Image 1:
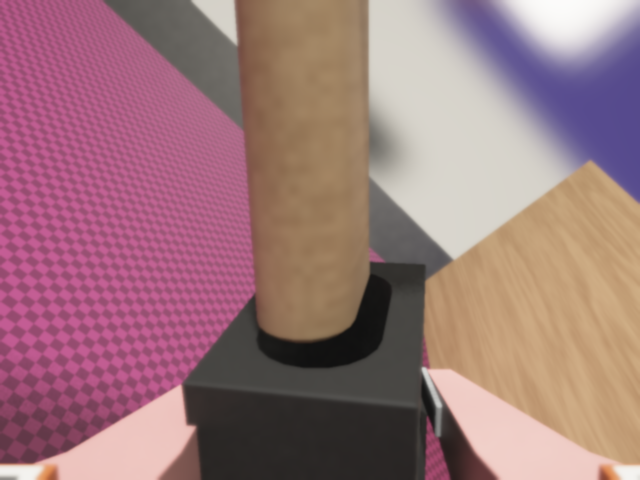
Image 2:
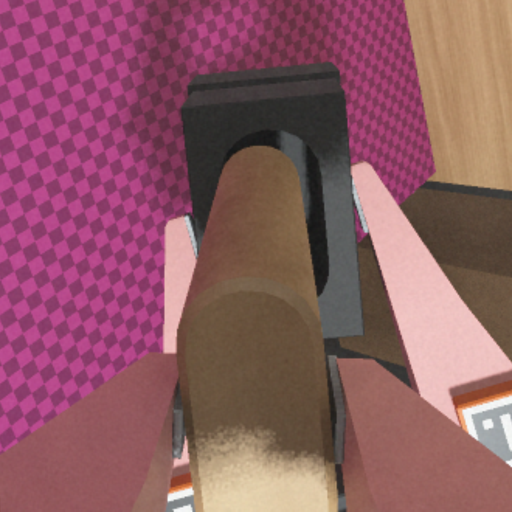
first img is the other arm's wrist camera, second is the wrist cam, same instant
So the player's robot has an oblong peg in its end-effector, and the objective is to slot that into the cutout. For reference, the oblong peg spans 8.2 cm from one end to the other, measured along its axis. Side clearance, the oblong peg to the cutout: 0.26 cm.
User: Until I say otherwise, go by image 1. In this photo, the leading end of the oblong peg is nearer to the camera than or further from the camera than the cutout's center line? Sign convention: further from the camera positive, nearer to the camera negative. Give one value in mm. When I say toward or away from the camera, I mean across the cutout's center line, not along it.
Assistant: +0.5
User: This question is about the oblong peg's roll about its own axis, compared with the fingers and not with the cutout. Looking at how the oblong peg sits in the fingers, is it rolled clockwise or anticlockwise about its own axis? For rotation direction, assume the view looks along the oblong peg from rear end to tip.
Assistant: Anticlockwise
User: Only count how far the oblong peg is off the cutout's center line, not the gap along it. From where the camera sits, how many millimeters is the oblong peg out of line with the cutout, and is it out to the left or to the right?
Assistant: 2.2 mm, to the left
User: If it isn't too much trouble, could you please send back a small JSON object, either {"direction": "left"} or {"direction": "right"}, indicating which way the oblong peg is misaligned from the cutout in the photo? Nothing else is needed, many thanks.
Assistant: {"direction": "left"}
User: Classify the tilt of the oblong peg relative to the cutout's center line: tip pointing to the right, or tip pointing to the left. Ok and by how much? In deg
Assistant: 0°
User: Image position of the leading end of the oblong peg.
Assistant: (319, 298)
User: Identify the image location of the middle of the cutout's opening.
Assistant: (330, 309)
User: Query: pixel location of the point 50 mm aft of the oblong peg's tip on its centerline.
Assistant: (309, 18)
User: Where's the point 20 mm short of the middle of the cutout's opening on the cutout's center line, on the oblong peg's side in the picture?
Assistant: (328, 209)
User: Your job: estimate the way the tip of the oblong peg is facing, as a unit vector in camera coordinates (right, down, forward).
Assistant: [0.03, 0.95, 0.30]
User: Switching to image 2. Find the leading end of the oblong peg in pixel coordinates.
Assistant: (264, 228)
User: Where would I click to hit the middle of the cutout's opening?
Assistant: (274, 224)
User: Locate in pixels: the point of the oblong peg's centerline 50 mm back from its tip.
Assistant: (261, 321)
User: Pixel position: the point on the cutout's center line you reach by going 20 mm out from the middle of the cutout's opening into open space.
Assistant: (275, 253)
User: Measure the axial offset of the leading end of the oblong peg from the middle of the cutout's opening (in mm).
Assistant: 2.2 mm
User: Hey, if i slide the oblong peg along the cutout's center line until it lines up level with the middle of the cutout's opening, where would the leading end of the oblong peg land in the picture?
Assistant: (264, 225)
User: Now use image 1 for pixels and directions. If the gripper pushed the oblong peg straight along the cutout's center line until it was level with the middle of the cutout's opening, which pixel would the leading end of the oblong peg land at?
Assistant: (319, 308)
